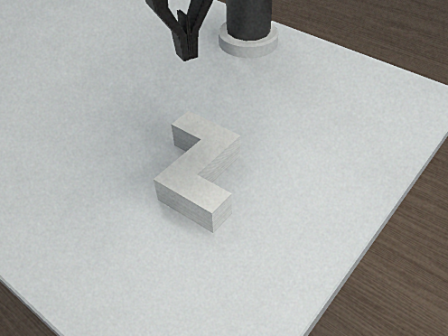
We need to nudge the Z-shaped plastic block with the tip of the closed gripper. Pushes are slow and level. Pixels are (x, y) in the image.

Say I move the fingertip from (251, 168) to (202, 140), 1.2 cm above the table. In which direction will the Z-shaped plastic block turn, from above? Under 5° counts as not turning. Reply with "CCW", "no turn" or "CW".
CCW
